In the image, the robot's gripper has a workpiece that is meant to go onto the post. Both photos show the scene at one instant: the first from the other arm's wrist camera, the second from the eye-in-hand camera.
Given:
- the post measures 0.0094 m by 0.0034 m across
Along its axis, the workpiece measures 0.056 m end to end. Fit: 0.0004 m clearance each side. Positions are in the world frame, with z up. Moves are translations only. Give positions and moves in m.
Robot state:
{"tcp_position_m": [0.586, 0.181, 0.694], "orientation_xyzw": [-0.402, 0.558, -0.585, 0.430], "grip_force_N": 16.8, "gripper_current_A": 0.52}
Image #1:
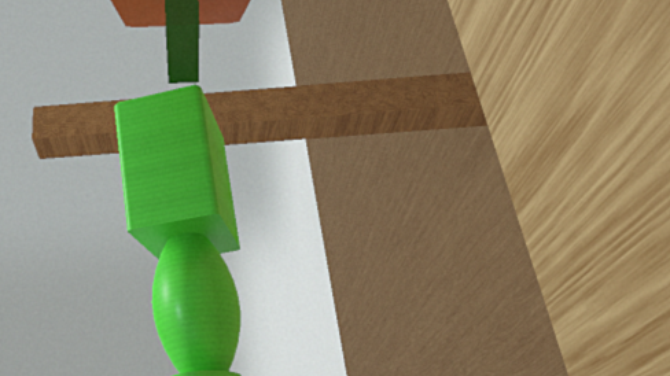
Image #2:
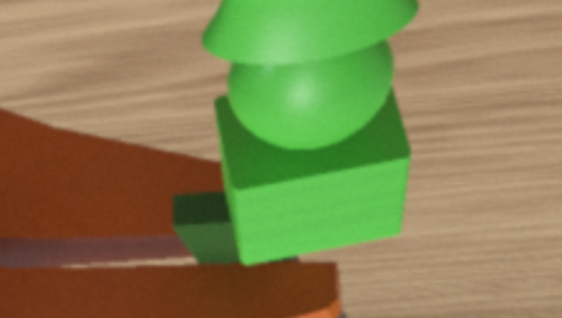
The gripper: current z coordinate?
0.694 m
